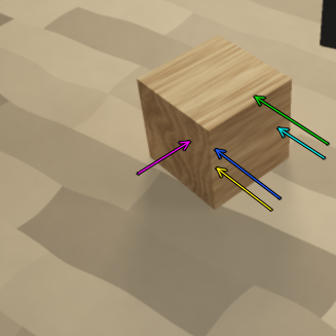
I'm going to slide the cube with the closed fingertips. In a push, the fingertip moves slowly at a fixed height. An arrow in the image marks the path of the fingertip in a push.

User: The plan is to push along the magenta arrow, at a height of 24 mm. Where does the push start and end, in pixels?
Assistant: From (138, 173) to (189, 141)

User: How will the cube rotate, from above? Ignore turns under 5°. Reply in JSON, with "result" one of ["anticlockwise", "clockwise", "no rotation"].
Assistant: {"result": "no rotation"}
